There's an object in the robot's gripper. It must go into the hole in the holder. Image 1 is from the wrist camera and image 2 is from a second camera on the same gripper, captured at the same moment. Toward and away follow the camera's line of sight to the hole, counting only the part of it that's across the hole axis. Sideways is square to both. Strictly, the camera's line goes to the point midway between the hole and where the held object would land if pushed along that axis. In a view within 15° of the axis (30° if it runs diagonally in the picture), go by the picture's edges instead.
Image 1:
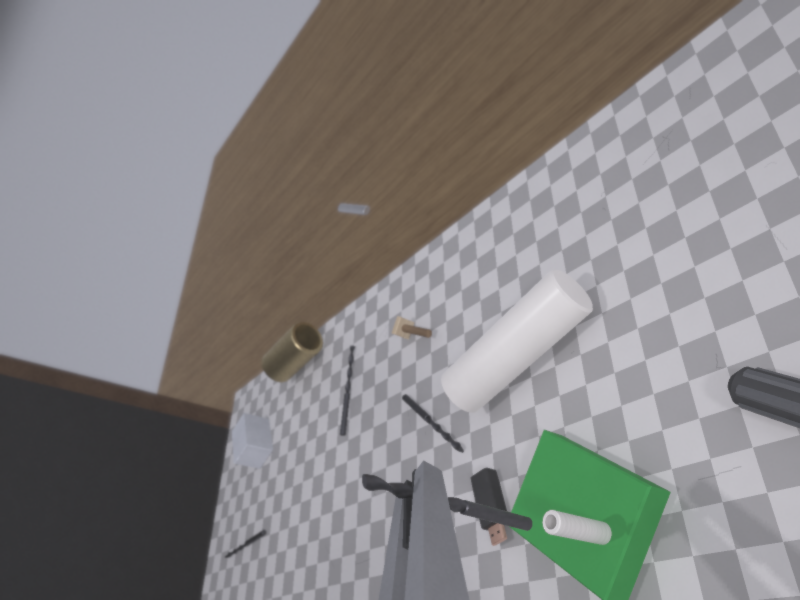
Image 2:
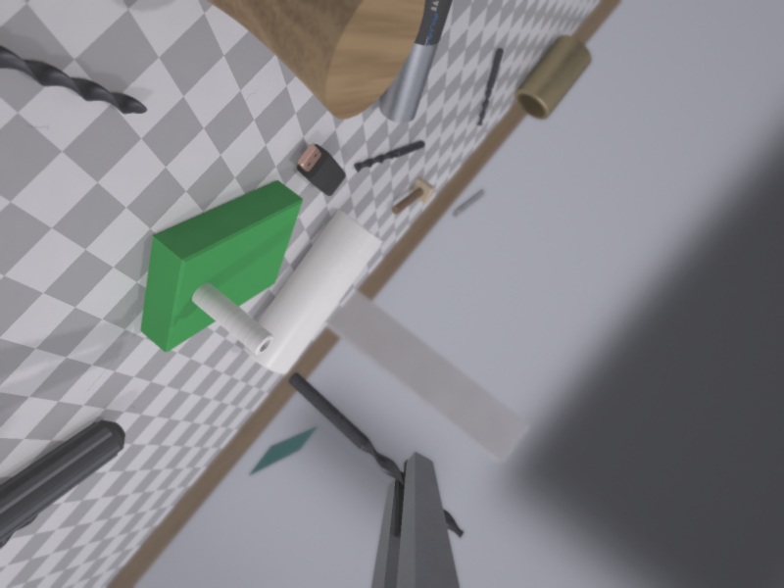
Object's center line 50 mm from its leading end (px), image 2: (427, 502)
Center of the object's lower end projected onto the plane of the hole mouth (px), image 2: (258, 348)
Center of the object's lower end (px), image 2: (292, 376)
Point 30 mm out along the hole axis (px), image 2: (344, 411)
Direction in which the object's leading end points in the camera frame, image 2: [-0.75, -0.64, 0.18]
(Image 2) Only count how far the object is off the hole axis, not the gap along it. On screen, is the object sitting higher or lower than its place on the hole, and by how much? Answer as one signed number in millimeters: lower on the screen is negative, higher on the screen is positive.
-1.8 mm
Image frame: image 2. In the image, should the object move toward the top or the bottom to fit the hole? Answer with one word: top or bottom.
top
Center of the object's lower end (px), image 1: (528, 524)
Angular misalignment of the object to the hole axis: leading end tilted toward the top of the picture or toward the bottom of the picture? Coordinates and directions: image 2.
Up
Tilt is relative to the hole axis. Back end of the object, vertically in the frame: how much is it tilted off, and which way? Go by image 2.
3°, down
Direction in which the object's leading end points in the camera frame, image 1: [0.76, 0.37, 0.53]
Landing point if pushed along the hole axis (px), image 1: (556, 530)
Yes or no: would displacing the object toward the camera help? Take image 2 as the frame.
No
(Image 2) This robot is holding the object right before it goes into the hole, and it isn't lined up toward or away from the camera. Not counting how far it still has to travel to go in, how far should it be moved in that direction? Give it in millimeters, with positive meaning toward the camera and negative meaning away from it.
-2.7 mm
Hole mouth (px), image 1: (550, 521)
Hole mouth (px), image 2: (265, 345)
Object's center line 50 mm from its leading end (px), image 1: (400, 490)
